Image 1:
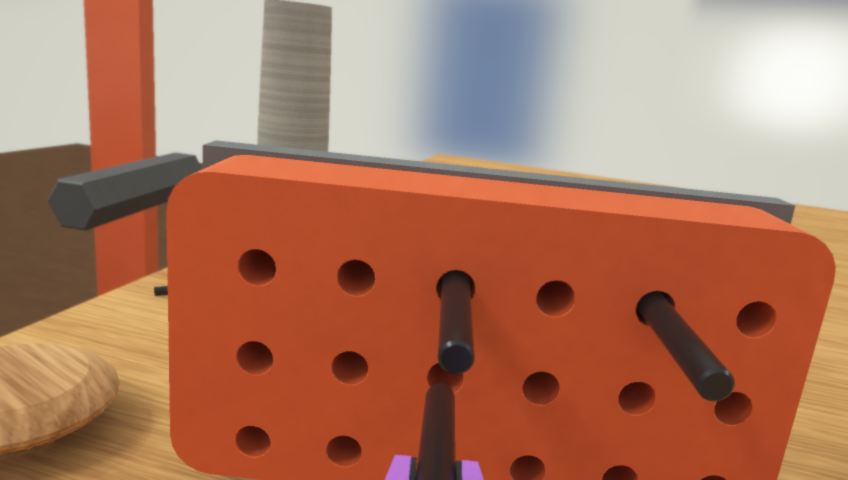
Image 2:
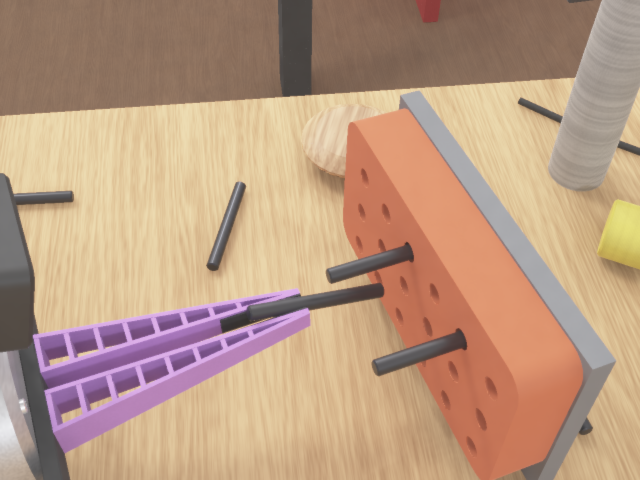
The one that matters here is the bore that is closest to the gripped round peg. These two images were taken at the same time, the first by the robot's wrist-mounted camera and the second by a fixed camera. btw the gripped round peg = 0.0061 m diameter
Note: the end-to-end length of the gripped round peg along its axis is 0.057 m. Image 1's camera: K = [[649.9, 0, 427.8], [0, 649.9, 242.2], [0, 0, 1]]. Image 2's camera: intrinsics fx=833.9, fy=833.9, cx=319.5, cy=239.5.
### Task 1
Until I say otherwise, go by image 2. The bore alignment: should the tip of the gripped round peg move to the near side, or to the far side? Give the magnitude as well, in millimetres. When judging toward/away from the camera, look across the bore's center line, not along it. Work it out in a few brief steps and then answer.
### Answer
Image 2: leading end at (381, 289), bore at (403, 286)
Image 1: leading end at (440, 396), bore at (445, 378)
Let g be the gap along the axis, d the offset away from image 2's camera, and s the offset downward in image 2
s ≈ -1.2 mm
In image 2 it looks 9.0 mm out along the axis: 0.95 g + 0.33 d = 9.0
In image 1 it looks -1.0 mm across the axis (right is positive): -0.62 d + 0.79 s = -1.0
Solving: g = 9.4 mm, d = 0.1 mm
Final answer: Near side, 0.1 mm
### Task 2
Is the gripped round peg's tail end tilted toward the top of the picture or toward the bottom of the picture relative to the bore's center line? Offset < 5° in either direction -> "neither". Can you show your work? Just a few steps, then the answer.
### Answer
Leading end at (381, 289)
50 mm back along its center line: (264, 310)
If it were straight, that would be at (264, 326)
The difference has a component of 14.7 px toward the top of the picture
At about 2.6 px/mm, that's 14.7 / 2.6 = 5.7 mm
Its tail end leans asin(5.7 / 50) = 7° that way, so its leading end points toward the bottom of the picture
Final answer: Up
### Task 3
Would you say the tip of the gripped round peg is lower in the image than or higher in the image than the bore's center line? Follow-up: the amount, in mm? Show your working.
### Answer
Leading end at (381, 289), bore at (403, 286)
Gap along the axis ≈ 9.5 mm
Pushed straight in, it lands at (402, 283)
Its miss has a component of 3.0 px toward the top of the picture
Scale that way ≈ 2.47 px/mm
Offset = 3.0 / 2.47 = 1.2 mm
Final answer: Higher, 1.2 mm
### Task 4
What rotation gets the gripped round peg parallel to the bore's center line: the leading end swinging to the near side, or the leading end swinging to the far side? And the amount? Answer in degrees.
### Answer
Near side, 8°
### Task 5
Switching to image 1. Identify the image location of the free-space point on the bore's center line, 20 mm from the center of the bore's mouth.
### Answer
(443, 427)
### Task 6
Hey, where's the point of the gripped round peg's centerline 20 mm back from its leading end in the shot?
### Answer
(438, 434)
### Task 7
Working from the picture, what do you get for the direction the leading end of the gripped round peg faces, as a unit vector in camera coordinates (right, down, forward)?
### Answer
[0.04, -0.10, 0.99]
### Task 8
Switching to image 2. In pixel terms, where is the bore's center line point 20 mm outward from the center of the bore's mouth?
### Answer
(358, 300)
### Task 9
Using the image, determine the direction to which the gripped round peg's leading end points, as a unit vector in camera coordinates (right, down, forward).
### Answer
[0.92, -0.14, 0.37]
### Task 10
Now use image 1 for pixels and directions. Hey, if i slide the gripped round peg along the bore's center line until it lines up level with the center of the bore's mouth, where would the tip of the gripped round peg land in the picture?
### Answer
(441, 375)
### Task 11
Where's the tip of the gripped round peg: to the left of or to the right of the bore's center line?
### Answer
Left
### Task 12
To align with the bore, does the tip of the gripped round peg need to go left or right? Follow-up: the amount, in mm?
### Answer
Right, 1.0 mm
